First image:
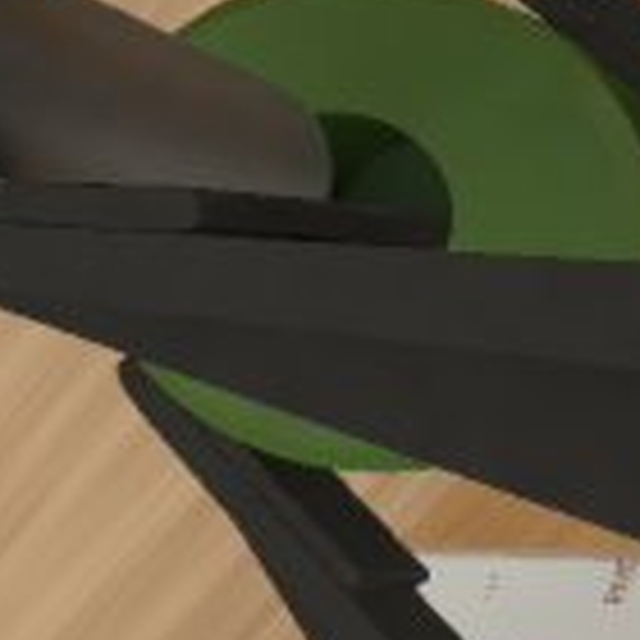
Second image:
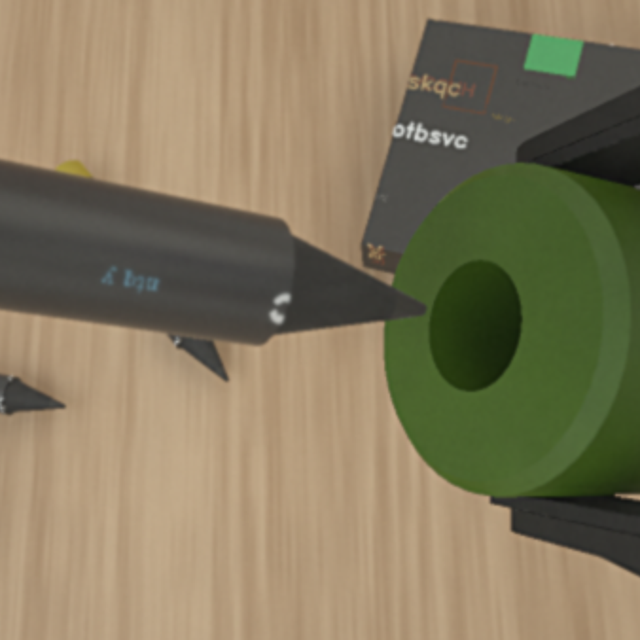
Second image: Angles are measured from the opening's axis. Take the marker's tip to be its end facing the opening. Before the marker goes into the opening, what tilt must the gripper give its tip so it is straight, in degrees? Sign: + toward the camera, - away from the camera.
-4°
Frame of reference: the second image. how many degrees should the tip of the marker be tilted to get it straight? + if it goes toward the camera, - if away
-4°
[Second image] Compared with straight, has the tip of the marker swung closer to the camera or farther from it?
closer
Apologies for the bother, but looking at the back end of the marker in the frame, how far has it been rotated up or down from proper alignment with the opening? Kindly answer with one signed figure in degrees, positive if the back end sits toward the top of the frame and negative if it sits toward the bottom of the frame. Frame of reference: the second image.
+3°
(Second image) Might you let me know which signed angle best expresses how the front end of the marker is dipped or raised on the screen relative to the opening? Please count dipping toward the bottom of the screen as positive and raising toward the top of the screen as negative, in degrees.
+3°
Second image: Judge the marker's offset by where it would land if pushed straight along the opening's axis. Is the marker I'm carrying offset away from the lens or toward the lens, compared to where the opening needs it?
It's offset toward the lens.
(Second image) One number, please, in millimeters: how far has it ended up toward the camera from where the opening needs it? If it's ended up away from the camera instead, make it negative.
+1 mm
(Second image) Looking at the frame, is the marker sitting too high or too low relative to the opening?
Too high
